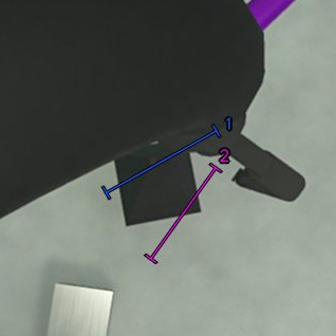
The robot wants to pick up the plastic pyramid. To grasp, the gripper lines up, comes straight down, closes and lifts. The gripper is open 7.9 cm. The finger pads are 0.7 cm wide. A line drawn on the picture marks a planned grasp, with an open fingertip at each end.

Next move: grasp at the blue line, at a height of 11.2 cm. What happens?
It's held firmly, and lifts cleanly.
